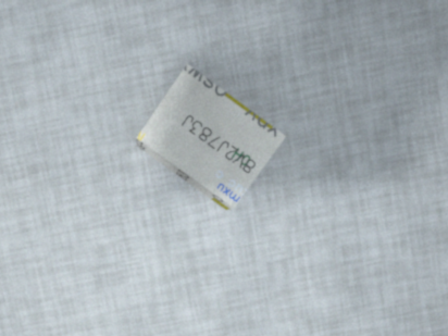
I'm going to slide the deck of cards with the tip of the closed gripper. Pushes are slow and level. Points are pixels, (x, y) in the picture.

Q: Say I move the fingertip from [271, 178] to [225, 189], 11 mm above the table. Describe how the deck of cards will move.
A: It slides, and turns clockwise by about 25° (seen from above).
